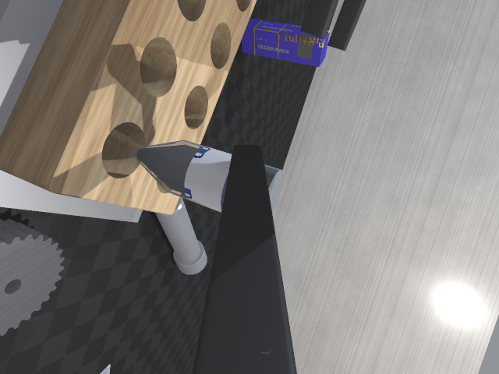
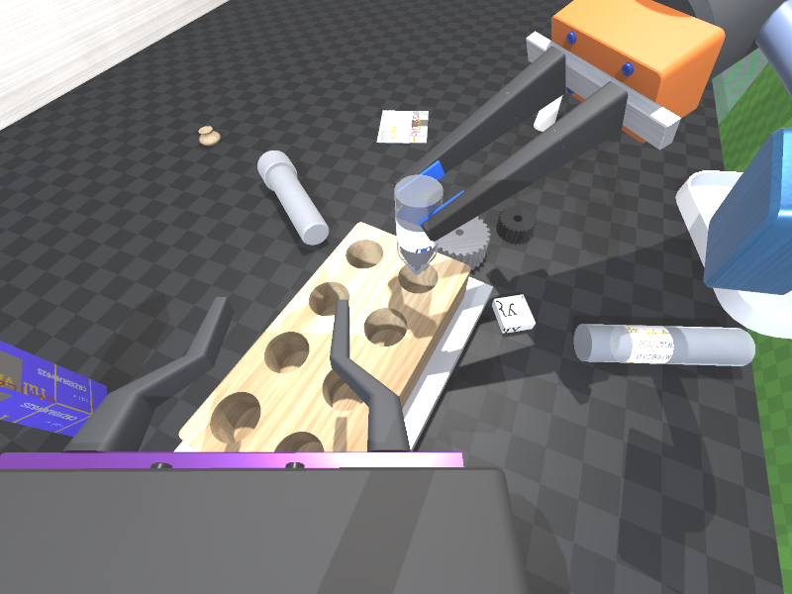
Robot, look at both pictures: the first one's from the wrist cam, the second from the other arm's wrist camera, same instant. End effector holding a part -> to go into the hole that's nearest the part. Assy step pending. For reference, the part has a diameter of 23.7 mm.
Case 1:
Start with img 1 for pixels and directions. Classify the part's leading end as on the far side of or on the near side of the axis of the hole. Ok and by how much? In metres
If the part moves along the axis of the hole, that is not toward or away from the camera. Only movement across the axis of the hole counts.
0.001 m to the far side
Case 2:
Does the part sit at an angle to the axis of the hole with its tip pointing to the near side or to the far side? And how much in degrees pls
0°
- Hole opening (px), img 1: (125, 150)
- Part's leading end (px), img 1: (139, 153)
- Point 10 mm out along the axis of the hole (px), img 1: (143, 156)
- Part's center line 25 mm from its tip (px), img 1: (185, 169)
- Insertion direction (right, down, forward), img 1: [-0.91, -0.31, 0.29]
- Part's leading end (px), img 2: (416, 271)
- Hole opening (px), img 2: (418, 276)
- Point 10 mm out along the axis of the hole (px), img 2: (418, 267)
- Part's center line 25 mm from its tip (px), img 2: (417, 245)
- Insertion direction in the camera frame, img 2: [0.04, 0.54, 0.84]
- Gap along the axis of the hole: 0.007 m
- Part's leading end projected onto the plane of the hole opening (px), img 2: (416, 277)
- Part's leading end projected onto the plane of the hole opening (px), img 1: (127, 149)
